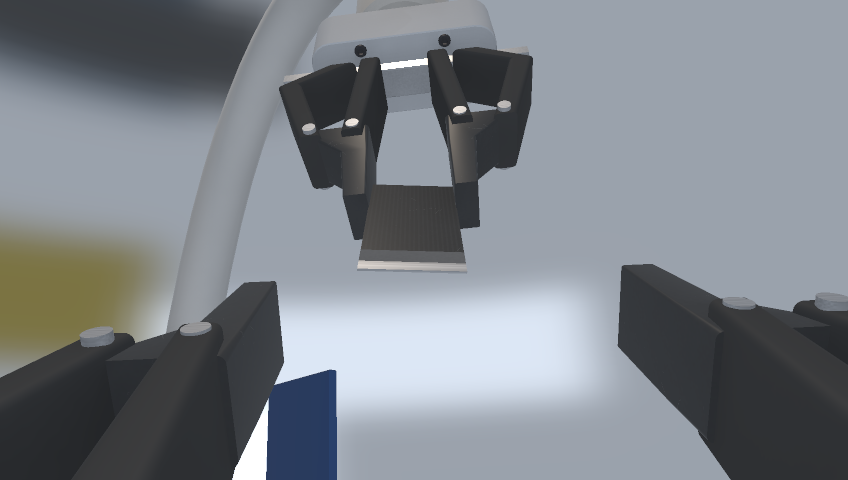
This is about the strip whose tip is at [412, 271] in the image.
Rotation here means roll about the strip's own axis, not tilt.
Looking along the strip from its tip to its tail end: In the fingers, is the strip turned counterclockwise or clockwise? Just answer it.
clockwise
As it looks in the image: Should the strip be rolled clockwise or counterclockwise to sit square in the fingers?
counterclockwise
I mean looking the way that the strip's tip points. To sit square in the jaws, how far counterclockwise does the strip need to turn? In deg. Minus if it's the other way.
-8.6
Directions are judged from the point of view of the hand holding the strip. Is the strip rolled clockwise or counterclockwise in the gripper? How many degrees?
counterclockwise, 8.6°
